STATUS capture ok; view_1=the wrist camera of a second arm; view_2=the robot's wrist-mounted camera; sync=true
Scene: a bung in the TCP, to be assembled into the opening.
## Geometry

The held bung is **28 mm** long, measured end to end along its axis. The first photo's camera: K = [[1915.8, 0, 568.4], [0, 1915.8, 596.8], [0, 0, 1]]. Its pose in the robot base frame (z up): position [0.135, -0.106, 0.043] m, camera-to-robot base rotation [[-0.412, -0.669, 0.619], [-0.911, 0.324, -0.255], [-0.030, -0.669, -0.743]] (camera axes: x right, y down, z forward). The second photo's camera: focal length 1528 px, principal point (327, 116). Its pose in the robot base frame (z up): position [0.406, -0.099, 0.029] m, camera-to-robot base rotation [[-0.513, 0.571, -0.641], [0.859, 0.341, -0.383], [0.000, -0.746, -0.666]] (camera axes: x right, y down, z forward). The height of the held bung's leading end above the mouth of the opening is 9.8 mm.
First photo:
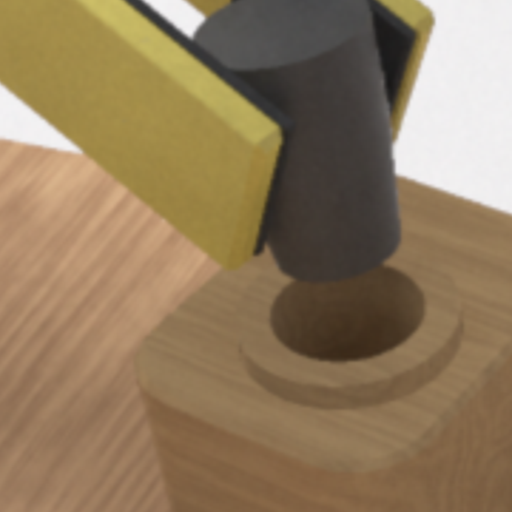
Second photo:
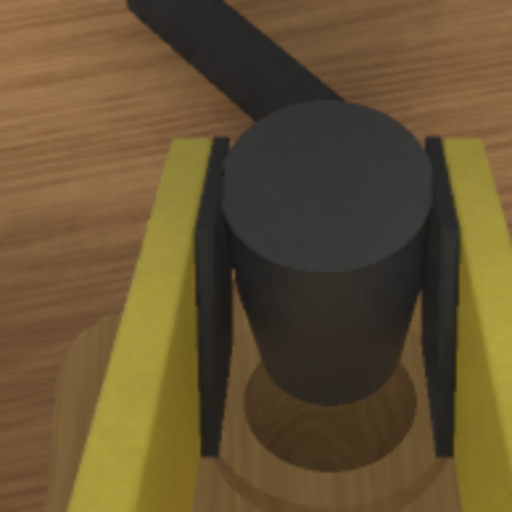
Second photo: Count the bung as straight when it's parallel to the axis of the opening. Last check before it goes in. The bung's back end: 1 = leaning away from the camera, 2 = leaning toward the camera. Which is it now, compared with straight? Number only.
2

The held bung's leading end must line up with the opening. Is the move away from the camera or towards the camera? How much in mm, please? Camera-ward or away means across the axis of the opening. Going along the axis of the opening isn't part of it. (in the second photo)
0 mm
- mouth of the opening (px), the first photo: (347, 310)
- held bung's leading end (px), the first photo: (338, 246)
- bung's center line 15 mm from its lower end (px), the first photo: (308, 133)
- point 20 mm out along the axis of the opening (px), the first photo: (327, 174)
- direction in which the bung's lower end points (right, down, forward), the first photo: [0.15, 0.73, 0.66]
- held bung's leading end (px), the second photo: (330, 342)
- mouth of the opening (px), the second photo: (330, 399)
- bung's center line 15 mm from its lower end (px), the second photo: (328, 263)
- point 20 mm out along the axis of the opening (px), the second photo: (330, 278)
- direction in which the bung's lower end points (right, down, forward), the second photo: [0.02, 0.64, 0.77]
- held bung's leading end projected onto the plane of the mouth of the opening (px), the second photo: (330, 399)
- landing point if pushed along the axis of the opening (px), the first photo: (347, 310)
